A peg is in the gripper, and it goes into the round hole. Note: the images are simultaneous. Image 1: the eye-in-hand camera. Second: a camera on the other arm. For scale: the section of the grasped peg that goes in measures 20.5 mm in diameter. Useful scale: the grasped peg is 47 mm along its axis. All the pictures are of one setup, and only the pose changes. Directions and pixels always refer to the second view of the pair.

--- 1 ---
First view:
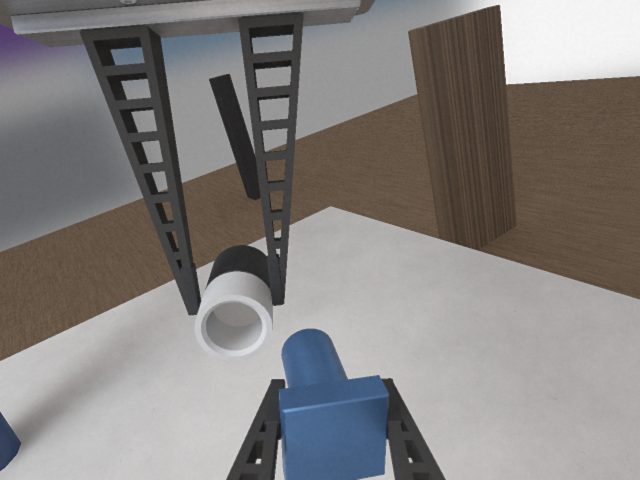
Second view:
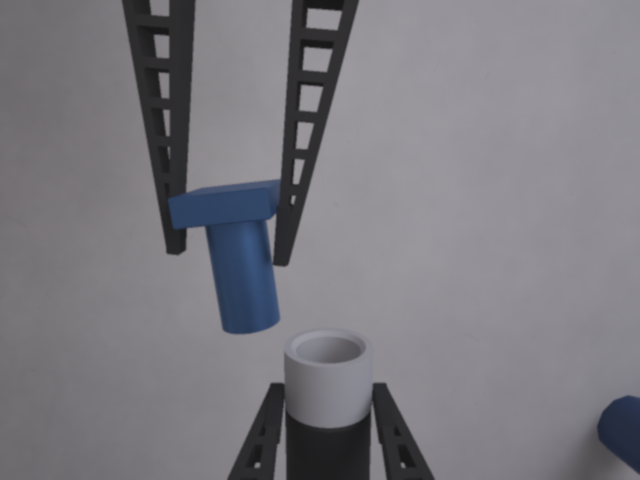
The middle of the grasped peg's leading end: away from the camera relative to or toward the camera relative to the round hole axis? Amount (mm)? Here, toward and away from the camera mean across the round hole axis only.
Away, 13.5 mm
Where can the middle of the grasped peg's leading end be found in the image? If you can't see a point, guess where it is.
(251, 322)
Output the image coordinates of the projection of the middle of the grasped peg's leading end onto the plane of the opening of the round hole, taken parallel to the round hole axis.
(251, 331)
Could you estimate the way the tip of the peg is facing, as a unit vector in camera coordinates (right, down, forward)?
[0.12, 0.97, 0.21]
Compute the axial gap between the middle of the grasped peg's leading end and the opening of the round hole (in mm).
3.4 mm

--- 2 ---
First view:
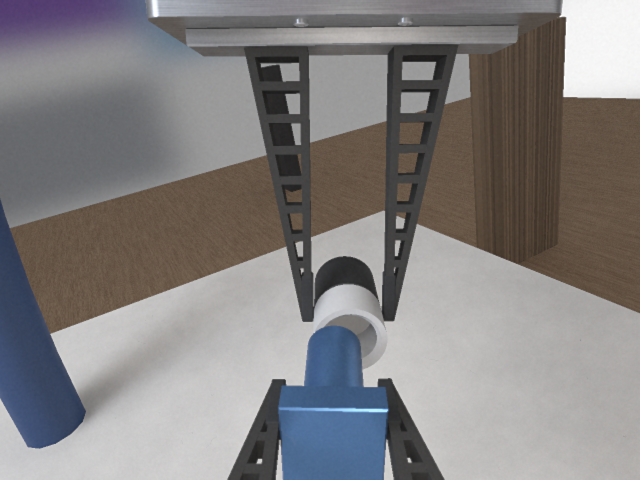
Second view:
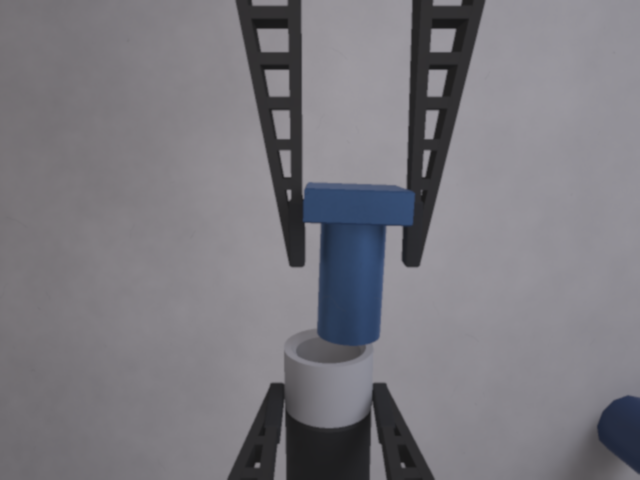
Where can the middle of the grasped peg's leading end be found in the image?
(348, 332)
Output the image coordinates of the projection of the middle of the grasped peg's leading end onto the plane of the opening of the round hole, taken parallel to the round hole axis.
(348, 345)
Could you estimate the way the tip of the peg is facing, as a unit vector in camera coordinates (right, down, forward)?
[-0.03, 0.98, 0.18]
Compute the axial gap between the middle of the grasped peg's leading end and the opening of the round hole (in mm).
4.5 mm

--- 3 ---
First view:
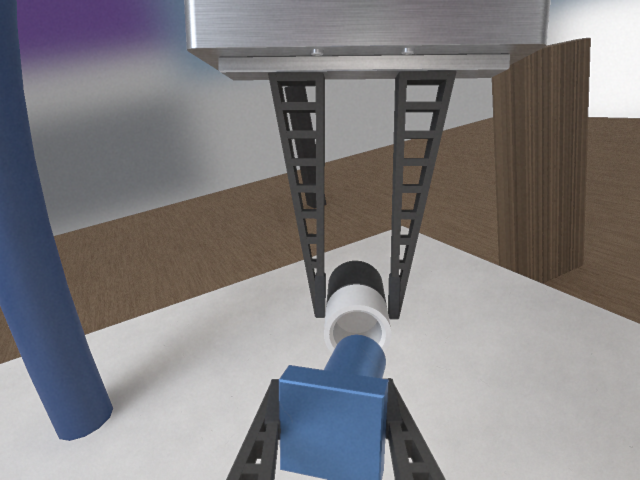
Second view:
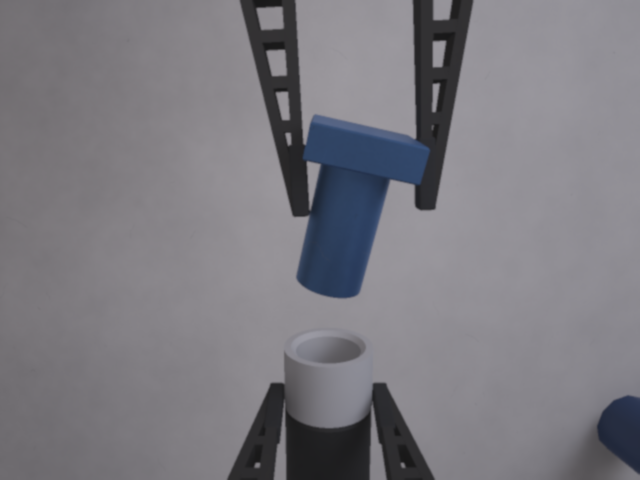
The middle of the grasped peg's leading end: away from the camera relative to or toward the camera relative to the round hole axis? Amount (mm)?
Toward, 3.0 mm
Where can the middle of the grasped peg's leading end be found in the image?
(328, 282)
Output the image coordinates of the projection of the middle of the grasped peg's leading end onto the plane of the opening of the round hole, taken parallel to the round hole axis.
(328, 349)
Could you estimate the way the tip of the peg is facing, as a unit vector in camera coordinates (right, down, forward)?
[-0.21, 0.92, 0.32]
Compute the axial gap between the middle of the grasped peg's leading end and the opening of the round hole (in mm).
22.6 mm

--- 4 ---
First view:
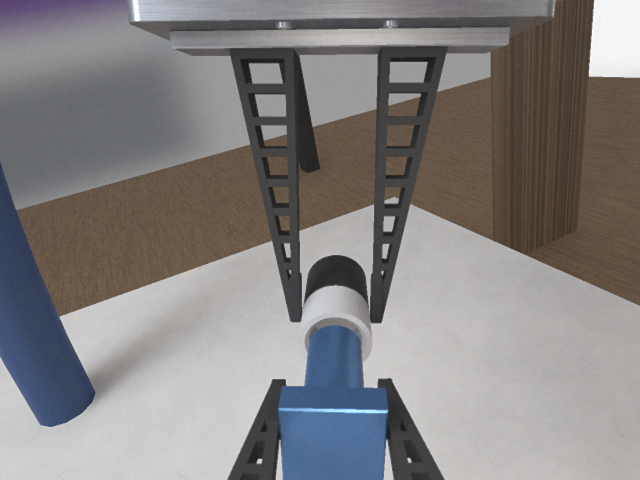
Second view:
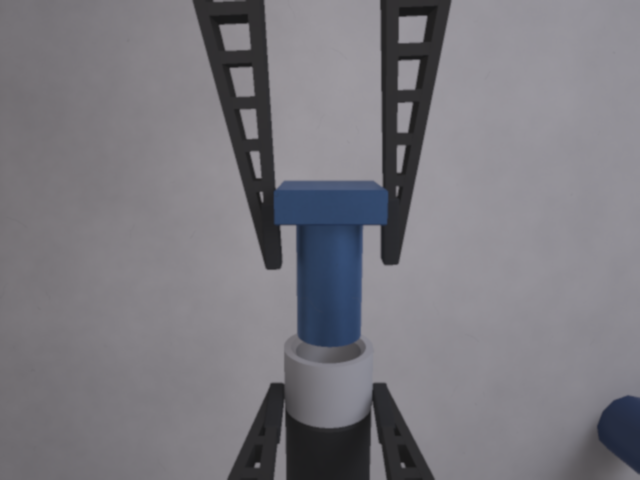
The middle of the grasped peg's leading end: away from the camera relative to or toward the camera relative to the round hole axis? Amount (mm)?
Toward, 2.1 mm
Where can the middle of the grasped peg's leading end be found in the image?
(329, 333)
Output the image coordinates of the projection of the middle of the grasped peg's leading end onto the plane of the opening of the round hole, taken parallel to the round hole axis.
(329, 348)
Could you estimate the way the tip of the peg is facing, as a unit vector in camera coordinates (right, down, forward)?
[0.00, 0.98, 0.21]
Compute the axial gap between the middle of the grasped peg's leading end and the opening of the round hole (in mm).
5.3 mm

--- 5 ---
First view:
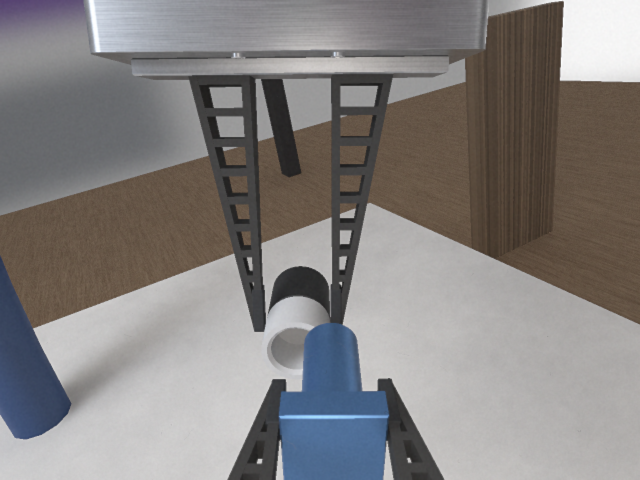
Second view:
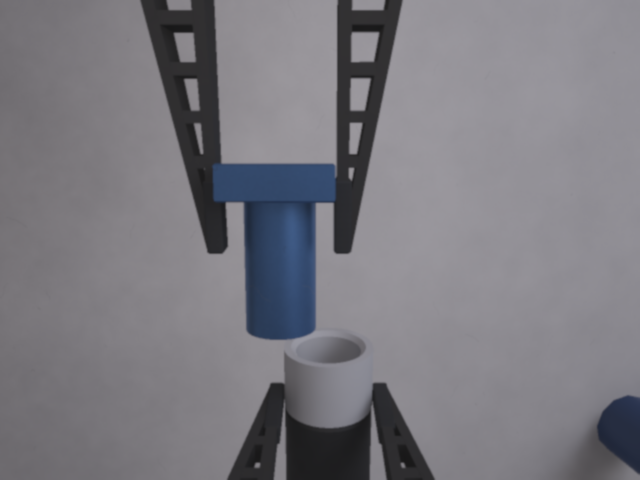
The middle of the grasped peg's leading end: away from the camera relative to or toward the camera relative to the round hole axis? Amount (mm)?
Toward, 11.9 mm
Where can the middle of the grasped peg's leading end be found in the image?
(281, 327)
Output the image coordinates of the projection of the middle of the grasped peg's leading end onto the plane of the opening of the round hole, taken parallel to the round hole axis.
(281, 363)
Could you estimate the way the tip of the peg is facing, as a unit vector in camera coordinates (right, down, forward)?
[0.00, 0.99, 0.14]
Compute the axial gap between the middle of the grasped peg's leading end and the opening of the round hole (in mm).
11.6 mm

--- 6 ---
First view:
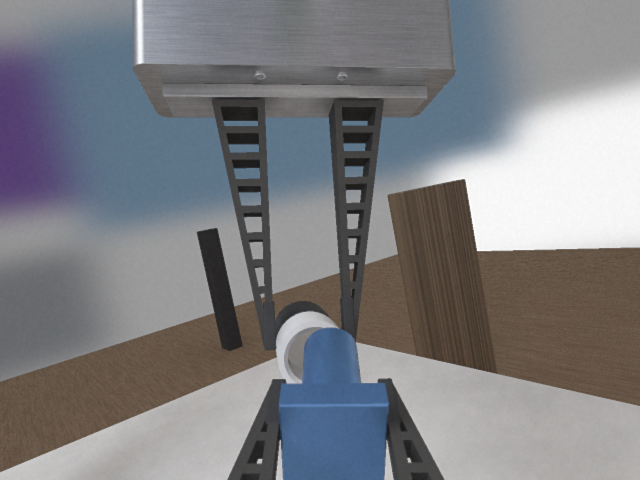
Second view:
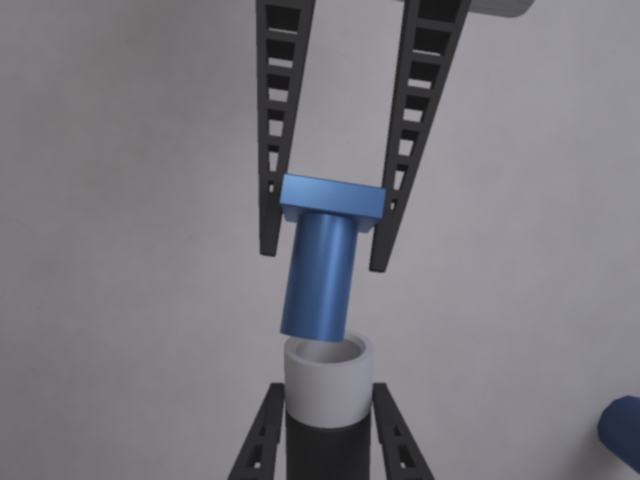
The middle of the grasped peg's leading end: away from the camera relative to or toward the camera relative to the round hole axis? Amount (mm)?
Toward, 3.9 mm
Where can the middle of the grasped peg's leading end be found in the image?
(311, 336)
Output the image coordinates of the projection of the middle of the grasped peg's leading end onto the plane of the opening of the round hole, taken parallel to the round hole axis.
(311, 351)
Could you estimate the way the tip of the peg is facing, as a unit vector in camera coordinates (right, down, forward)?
[-0.15, 0.98, -0.13]
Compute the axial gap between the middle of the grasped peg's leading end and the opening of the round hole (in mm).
4.8 mm
